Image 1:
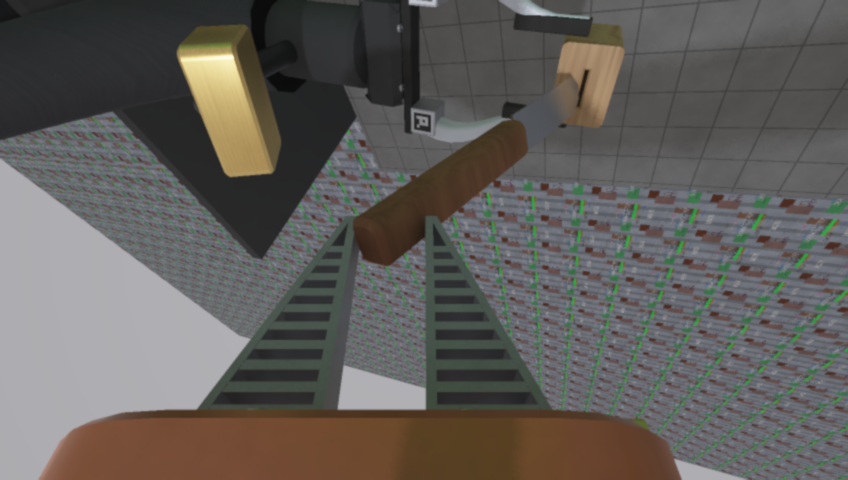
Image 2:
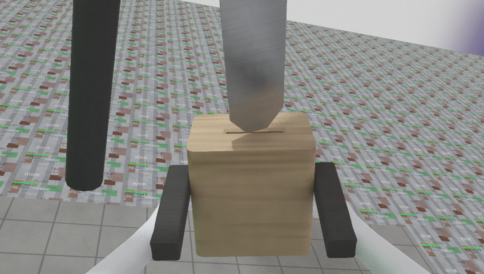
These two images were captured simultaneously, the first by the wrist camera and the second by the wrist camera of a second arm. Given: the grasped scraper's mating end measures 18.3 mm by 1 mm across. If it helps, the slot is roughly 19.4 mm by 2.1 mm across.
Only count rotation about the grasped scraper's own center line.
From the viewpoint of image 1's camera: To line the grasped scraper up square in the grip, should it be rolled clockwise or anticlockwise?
Clockwise

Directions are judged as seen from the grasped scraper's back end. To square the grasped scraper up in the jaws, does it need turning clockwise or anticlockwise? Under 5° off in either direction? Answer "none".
Clockwise
